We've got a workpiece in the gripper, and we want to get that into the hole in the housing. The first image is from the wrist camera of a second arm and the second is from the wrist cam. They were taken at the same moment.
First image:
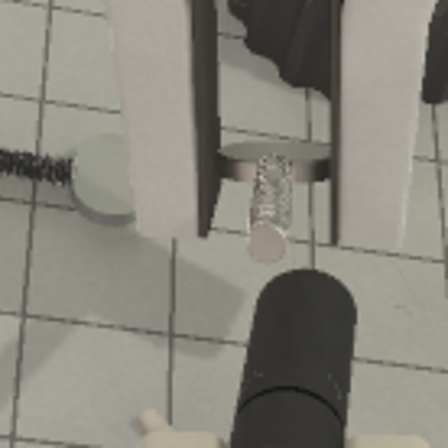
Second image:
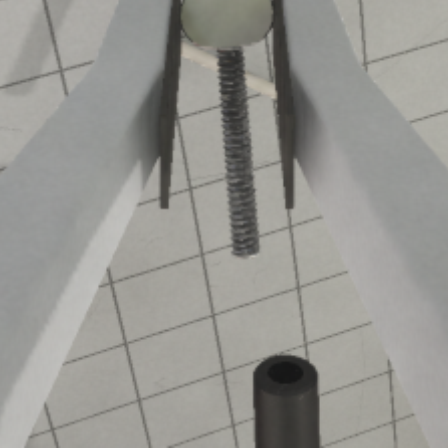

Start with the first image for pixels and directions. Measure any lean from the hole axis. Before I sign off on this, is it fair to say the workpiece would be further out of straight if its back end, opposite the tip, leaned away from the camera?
Yes
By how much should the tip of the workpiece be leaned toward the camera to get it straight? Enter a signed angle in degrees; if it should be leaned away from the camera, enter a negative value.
-10°
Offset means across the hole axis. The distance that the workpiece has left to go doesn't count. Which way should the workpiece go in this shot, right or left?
It should go right.
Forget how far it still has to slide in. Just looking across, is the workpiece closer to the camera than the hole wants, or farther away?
farther away
